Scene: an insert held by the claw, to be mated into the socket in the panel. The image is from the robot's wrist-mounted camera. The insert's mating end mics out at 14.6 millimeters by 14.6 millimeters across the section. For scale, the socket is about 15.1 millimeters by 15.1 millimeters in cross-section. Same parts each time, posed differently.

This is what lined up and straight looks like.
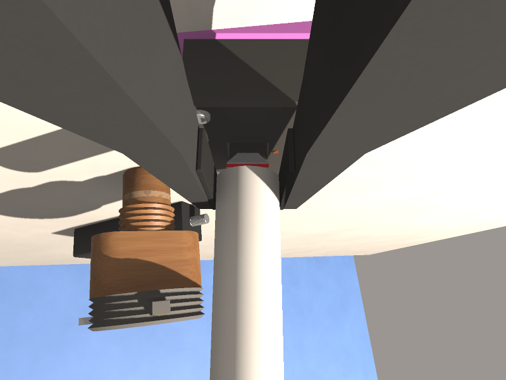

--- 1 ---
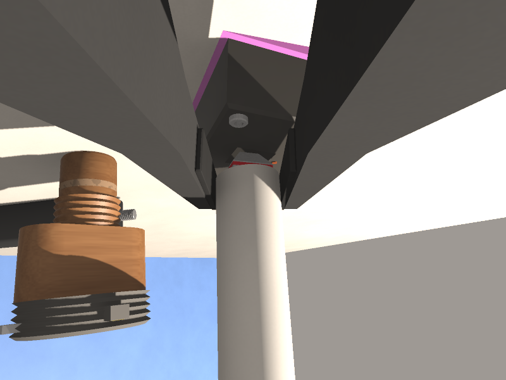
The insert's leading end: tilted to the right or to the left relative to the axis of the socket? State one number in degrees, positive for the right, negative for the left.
-3

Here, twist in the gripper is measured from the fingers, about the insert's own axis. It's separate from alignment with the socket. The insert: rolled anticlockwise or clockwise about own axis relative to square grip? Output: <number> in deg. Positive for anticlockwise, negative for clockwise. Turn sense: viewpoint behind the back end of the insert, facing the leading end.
-19

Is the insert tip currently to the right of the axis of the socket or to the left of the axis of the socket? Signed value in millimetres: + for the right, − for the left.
-1.3

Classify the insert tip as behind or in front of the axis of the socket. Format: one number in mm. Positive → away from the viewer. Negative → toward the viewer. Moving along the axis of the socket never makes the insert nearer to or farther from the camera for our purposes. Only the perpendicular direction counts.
-2.3
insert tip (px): (246, 156)
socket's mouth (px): (249, 158)
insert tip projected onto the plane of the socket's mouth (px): (246, 155)

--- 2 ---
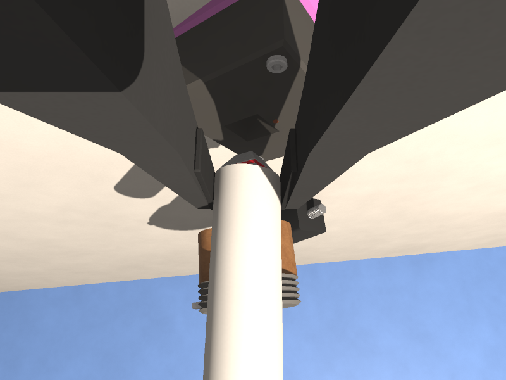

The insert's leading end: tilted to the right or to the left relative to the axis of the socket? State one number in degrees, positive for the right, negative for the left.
1

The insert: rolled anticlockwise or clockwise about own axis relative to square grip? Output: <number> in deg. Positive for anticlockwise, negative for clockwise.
32

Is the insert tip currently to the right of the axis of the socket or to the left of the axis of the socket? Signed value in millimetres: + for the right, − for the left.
-1.2

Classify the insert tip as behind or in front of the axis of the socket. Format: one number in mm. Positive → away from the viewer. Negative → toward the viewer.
2.8
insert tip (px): (248, 157)
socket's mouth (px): (252, 128)
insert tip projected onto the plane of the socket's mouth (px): (248, 132)

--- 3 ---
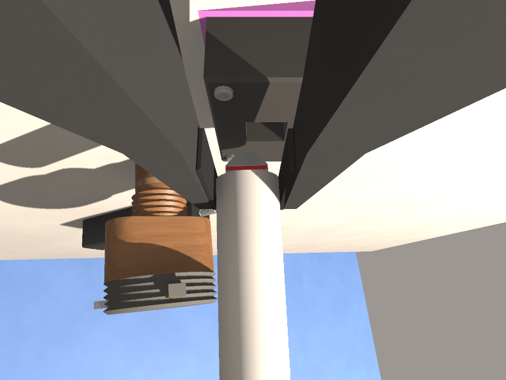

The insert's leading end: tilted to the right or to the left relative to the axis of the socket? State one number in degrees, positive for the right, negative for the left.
-2

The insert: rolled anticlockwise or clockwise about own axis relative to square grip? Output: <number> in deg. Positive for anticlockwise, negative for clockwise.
0

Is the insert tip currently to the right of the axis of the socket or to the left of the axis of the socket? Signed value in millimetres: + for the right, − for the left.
-7.4

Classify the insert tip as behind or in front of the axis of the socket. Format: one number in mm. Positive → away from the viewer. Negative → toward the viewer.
-0.1
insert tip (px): (246, 156)
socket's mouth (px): (266, 132)
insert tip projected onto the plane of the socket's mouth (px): (246, 132)
